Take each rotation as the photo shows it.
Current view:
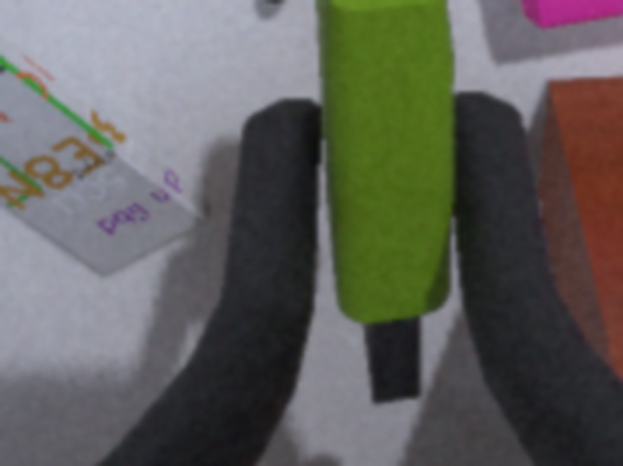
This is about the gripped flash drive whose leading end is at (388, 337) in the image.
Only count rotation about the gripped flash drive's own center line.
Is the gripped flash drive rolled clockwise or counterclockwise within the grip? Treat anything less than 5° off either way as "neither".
counterclockwise
